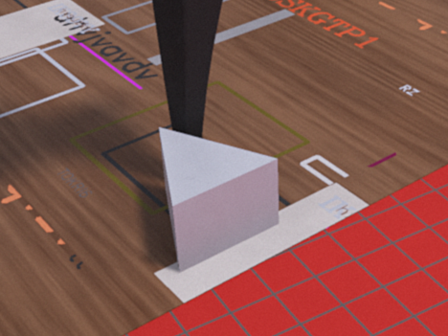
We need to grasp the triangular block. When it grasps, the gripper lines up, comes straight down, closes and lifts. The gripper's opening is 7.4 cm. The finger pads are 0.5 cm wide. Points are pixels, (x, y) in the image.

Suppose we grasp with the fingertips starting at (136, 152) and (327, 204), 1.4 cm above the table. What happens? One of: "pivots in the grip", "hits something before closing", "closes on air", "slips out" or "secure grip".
secure grip
